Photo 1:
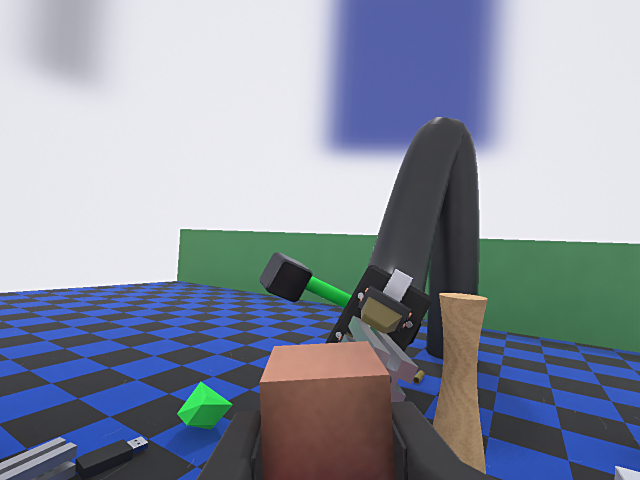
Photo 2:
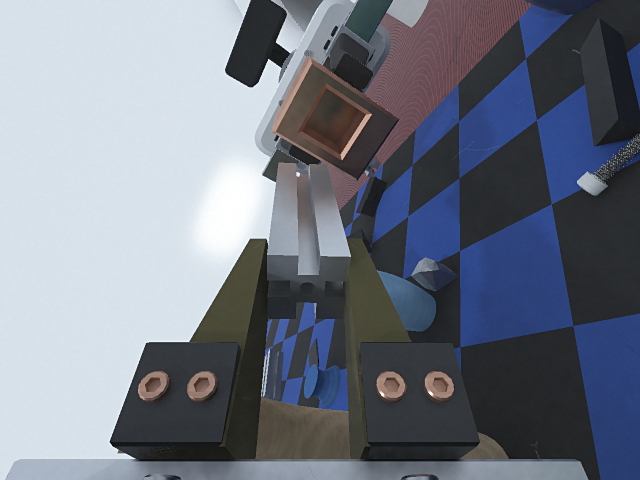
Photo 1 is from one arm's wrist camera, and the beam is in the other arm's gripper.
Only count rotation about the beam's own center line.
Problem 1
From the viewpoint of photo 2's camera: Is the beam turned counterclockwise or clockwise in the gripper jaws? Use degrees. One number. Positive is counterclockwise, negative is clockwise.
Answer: -4
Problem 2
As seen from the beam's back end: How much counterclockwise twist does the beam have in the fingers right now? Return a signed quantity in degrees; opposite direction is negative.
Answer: -4
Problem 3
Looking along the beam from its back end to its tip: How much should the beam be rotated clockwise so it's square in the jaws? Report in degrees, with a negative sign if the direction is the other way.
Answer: -4
